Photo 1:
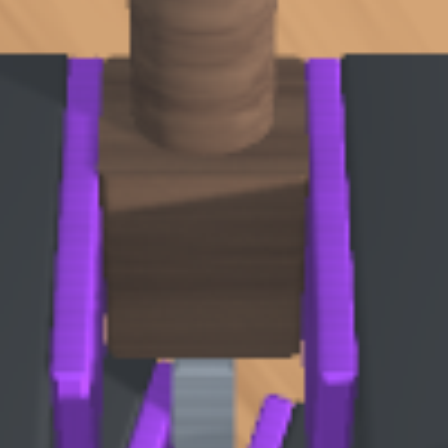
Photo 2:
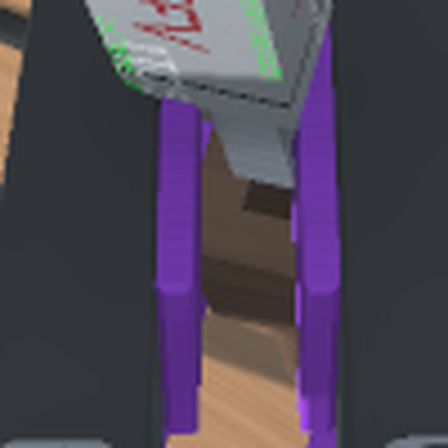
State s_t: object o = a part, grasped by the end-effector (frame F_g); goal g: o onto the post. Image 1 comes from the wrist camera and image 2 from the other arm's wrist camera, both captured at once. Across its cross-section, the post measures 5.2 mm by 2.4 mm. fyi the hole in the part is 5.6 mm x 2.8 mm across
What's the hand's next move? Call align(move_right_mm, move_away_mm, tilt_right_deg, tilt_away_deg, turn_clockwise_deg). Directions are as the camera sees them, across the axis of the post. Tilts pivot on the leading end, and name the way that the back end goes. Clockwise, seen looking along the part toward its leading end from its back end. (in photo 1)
align(-0.1, 0.0, 0, 0, 0)

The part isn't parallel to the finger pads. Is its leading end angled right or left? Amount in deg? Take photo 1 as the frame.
0 deg
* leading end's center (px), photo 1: (204, 299)
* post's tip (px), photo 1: (203, 359)
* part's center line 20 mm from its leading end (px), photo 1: (203, 121)
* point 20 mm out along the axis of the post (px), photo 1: (203, 194)
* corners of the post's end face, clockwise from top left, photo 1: (179, 353), (228, 353), (228, 365), (179, 365)
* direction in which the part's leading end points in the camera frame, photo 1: [-0.01, 0.66, 0.75]
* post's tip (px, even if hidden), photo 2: (269, 170)
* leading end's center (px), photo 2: (278, 201)
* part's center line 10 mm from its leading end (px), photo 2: (290, 237)
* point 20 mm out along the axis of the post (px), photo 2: (292, 244)
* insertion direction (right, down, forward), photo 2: [-0.12, -0.37, -0.92]
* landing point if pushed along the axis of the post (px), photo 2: (268, 170)
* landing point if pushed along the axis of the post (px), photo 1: (204, 359)
